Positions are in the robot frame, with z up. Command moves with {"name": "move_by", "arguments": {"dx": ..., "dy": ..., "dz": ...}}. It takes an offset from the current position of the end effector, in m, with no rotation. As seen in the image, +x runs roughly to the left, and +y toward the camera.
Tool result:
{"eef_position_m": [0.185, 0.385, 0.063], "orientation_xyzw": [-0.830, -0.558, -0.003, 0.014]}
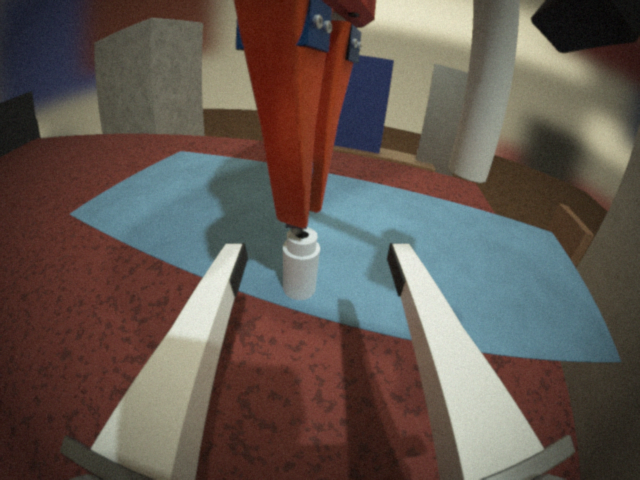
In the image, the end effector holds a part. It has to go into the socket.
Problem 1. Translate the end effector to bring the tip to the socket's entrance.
{"name": "move_by", "arguments": {"dx": -0.003, "dy": 0.001, "dz": 0.000}}
